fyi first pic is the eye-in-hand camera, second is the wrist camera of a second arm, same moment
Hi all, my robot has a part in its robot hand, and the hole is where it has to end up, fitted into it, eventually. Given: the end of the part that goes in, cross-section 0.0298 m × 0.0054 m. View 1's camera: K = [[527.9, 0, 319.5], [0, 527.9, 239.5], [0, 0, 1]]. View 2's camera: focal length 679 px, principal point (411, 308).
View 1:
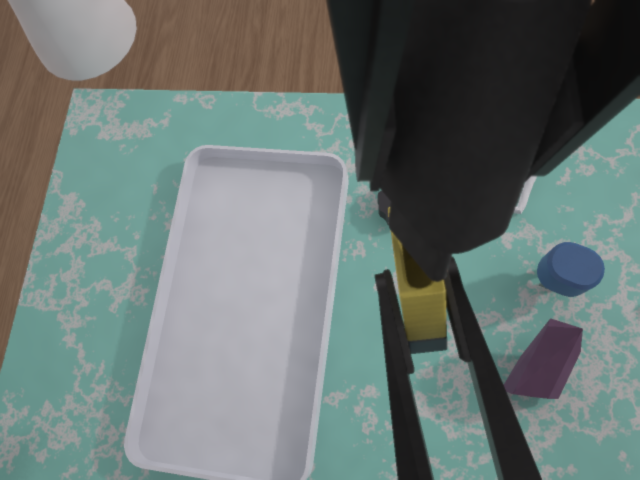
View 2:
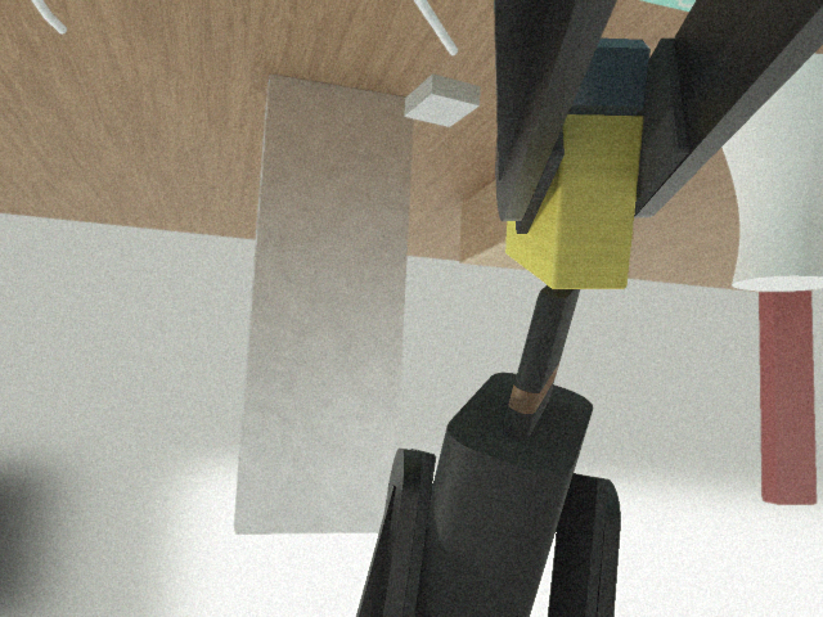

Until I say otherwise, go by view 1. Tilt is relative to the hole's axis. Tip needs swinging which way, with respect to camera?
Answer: Away from the camera.

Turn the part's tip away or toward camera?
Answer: away

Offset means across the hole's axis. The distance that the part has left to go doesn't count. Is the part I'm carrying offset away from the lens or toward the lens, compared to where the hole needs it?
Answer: It's offset toward the lens.

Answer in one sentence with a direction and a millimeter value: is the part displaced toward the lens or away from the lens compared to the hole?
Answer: It is displaced 3.7 mm toward the lens.

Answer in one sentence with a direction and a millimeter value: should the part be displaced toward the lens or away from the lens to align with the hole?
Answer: It should be displaced 3.7 mm away from the lens.

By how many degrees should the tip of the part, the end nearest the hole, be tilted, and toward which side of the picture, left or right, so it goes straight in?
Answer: 10° to the right

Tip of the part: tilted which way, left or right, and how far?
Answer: 10° to the left

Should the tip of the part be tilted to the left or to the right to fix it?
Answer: The tip should be tilted to the right.

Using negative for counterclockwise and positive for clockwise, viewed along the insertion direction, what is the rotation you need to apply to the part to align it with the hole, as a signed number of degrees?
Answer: +26°

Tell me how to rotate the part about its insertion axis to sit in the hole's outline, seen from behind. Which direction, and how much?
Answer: Clockwise, 26 degrees

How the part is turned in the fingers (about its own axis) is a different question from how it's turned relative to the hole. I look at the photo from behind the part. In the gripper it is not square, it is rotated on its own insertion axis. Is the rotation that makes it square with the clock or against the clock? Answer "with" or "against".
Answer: with

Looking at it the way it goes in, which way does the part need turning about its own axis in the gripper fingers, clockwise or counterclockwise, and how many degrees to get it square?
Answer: 26° clockwise

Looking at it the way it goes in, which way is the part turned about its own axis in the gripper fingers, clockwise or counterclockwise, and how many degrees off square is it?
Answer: 26° counterclockwise
